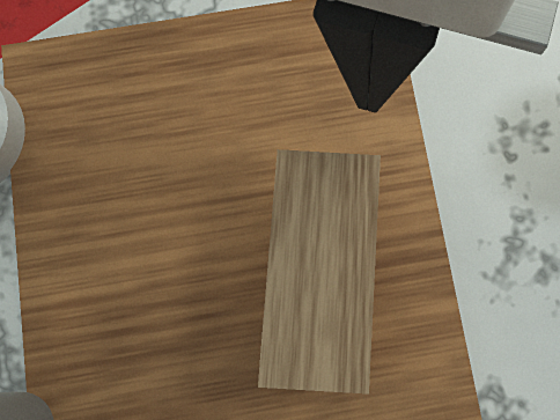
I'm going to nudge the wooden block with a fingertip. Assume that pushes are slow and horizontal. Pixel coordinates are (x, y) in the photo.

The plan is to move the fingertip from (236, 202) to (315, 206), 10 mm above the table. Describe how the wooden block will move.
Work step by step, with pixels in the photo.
In the photo, it goes mostly right.
The center of mass is at (323, 274). Projected to the push's height, it's at (325, 278).
The push's line passes above the center of mass.
Pushing right, above the center of mass, turns it clockwise.
Answer: It slides, and turns clockwise by about 25° (seen from above).
